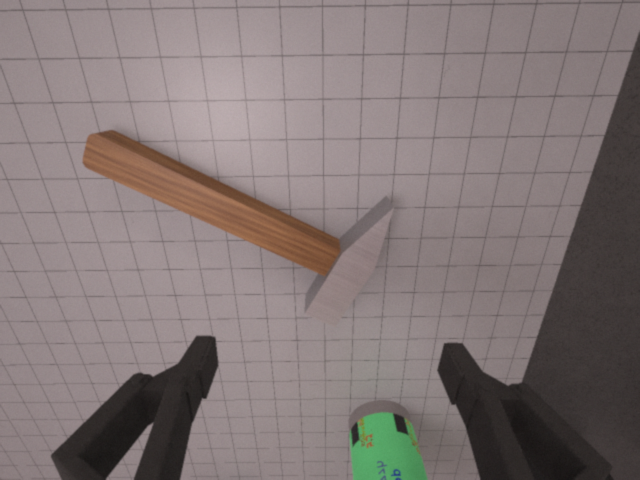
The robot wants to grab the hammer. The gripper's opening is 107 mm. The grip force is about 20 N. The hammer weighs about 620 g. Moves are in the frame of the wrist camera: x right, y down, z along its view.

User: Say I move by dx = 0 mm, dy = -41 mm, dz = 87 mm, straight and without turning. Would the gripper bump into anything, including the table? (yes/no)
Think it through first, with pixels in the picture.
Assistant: Path of the gripper's tip: [329, 353] to [325, 258]
Height above the table: 127 mm to 31 mm
Nothing is in the way.
Answer: no
